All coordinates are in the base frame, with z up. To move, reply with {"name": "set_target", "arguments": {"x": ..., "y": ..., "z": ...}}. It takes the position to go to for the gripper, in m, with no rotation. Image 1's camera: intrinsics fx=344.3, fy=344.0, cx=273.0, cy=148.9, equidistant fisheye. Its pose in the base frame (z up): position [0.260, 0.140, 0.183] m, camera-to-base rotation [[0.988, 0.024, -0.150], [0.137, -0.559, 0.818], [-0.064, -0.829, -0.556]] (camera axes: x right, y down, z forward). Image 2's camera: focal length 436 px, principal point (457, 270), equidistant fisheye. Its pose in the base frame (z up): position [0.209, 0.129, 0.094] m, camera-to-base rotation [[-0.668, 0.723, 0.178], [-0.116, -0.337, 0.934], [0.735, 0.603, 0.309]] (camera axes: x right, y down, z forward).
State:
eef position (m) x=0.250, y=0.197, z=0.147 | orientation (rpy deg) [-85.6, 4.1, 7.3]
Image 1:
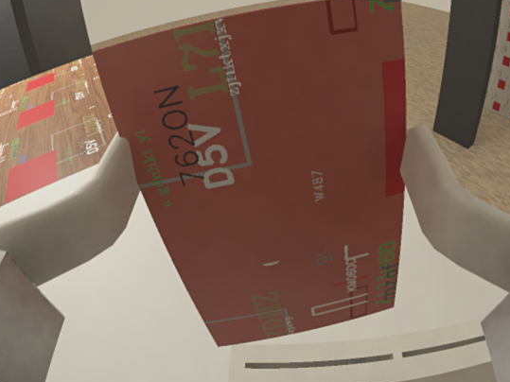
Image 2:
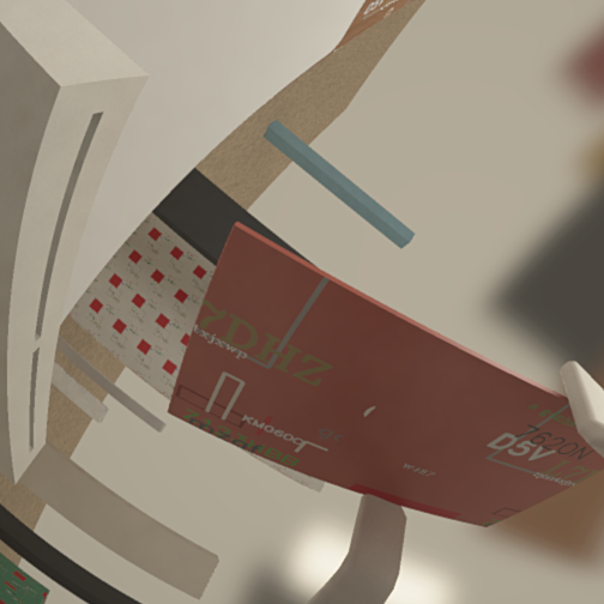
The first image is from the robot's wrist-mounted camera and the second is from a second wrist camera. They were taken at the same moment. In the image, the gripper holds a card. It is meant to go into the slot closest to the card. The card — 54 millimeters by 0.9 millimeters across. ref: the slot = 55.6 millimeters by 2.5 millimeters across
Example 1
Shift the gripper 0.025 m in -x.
{"name": "set_target", "arguments": {"x": 0.225, "y": 0.197, "z": 0.147}}

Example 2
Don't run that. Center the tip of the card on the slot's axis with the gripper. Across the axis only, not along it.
{"name": "set_target", "arguments": {"x": 0.255, "y": 0.198, "z": 0.147}}
